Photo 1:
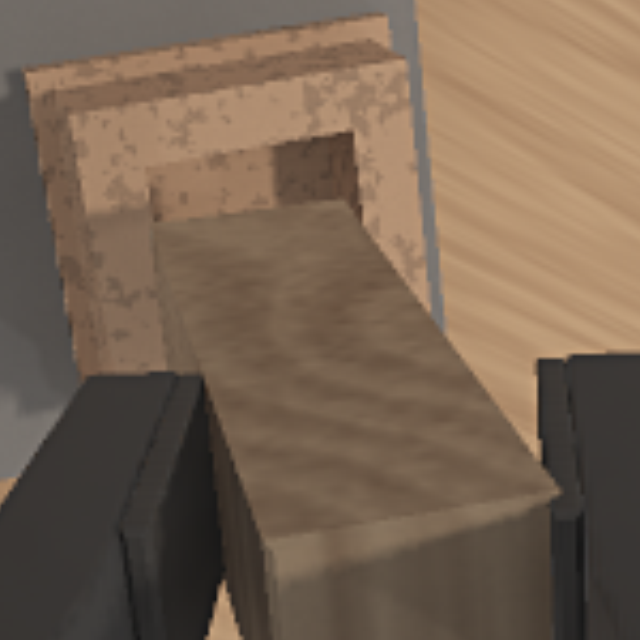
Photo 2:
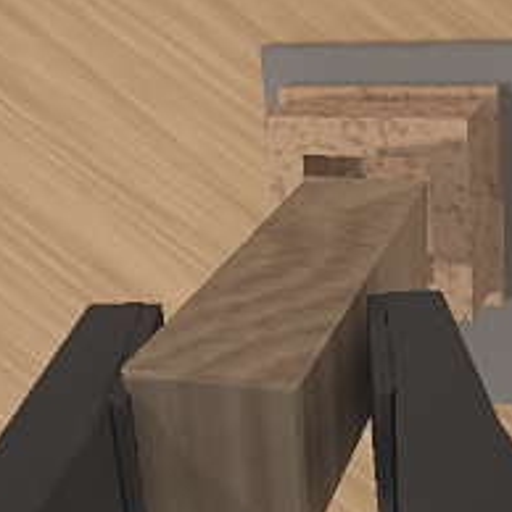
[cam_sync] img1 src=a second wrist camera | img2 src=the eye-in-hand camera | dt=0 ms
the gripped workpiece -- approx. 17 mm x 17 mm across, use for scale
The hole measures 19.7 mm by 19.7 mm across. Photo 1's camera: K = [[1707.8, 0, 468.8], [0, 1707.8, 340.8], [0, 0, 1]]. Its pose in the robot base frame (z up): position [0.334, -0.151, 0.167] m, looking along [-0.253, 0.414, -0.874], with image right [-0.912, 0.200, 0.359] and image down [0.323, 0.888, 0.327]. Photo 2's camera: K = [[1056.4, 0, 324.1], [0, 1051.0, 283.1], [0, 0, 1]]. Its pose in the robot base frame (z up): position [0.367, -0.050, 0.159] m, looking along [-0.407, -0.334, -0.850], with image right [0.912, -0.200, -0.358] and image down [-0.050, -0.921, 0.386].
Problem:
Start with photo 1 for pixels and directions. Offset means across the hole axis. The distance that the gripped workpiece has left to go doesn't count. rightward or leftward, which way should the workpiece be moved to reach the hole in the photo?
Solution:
rightward

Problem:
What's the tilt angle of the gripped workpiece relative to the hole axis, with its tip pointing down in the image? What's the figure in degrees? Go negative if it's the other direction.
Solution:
-1

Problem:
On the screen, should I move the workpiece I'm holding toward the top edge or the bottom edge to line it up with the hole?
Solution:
top

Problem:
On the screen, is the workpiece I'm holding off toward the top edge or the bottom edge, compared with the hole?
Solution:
bottom

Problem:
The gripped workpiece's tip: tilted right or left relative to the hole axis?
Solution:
right

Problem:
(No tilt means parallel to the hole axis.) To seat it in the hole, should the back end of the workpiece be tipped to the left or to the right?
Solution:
right

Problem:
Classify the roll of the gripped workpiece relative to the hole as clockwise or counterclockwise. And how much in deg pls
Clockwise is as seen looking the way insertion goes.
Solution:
clockwise, 2°
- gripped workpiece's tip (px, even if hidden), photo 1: (255, 300)
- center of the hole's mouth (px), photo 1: (264, 249)
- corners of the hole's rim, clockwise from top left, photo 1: (144, 167), (353, 129), (375, 325), (176, 368)
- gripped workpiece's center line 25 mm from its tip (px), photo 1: (308, 410)
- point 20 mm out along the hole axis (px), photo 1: (325, 316)
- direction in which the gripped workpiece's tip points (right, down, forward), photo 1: [-0.27, -0.35, 0.90]
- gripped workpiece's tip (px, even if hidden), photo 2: (369, 234)
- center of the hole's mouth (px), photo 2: (368, 219)
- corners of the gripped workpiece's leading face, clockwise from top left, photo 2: (312, 178), (424, 183), (425, 289), (317, 282)
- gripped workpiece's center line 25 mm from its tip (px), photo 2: (321, 305)
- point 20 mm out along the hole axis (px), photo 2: (320, 268)
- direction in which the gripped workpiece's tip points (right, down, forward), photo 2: [0.27, -0.38, 0.88]
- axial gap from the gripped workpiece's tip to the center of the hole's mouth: 10 mm
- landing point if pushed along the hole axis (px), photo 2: (390, 212)
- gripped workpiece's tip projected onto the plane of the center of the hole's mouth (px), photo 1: (229, 269)

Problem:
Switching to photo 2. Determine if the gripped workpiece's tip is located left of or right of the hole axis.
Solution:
right
